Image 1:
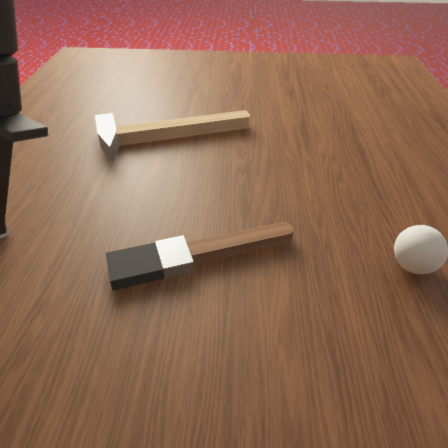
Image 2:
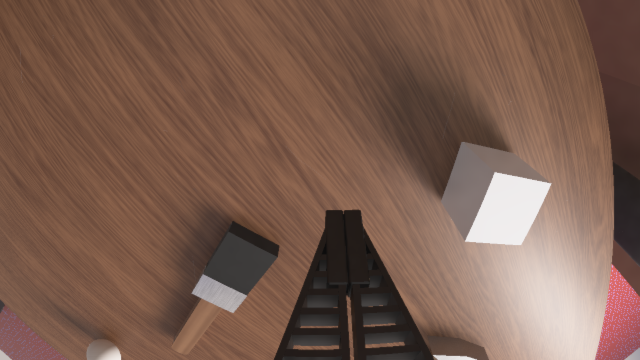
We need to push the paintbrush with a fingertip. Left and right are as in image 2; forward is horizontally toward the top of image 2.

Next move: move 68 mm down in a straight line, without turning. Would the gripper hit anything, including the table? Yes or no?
Yes
